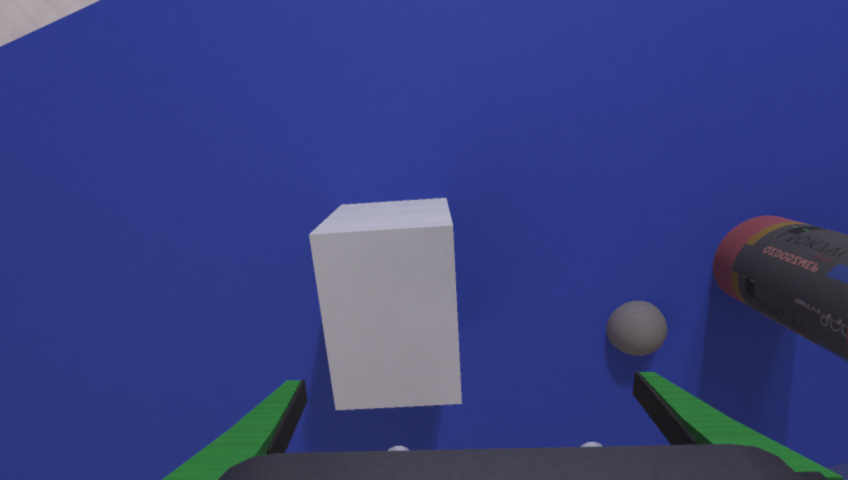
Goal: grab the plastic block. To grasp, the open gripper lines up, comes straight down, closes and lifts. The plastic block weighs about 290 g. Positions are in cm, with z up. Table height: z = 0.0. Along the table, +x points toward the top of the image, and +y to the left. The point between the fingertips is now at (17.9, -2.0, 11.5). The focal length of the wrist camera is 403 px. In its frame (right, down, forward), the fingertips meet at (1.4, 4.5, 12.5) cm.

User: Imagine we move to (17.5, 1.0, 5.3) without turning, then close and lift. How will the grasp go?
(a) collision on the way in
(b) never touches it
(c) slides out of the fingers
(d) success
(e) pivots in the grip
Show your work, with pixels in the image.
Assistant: Open fingertips: (281, 312) and (500, 306)
Their height above the table: 5.3 cm
Way in: clear.
The fingers overlap it by 1.1 cm from their tips.
Width at the pads: 5.8 cm
Once gripped, the pads press on it head-on.
Weight: about 290 g
Center of mass: (395, 294), 0.2 cm horizontally from the middle of where it's gripped
The pads can hold that.
Answer: d
